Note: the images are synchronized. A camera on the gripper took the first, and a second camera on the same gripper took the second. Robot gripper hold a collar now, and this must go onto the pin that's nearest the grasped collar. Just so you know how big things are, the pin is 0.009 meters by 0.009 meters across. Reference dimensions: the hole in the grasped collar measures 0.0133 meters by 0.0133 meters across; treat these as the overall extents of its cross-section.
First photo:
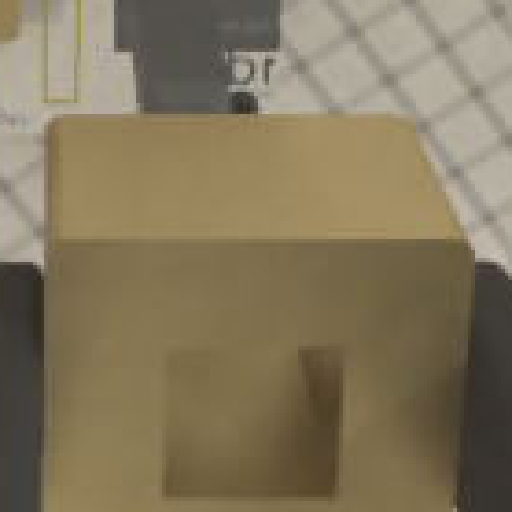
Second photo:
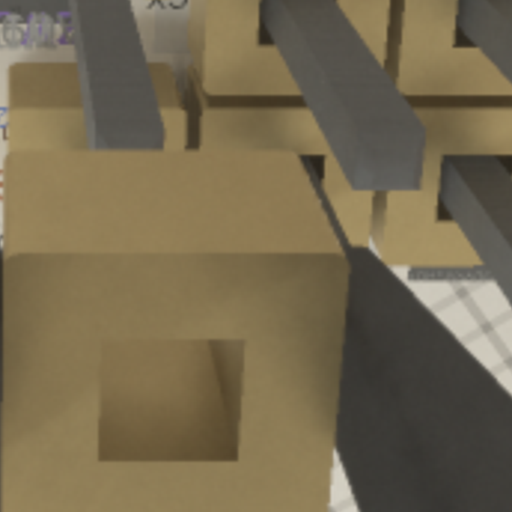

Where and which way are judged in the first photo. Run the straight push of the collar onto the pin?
Yes. It's lined up and straight, so slide it straight on.
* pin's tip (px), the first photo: (188, 126)
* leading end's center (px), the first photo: (223, 275)
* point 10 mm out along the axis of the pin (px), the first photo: (198, 180)
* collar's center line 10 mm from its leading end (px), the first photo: (238, 352)
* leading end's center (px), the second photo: (147, 278)
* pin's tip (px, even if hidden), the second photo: (130, 168)
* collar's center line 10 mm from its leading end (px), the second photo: (159, 341)
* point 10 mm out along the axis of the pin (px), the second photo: (139, 212)
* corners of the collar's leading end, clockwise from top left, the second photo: (3, 148), (300, 148), (282, 401), (2, 402)
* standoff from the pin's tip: 23.8 mm
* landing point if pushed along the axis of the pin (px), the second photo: (125, 162)
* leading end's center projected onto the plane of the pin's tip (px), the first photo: (196, 133)
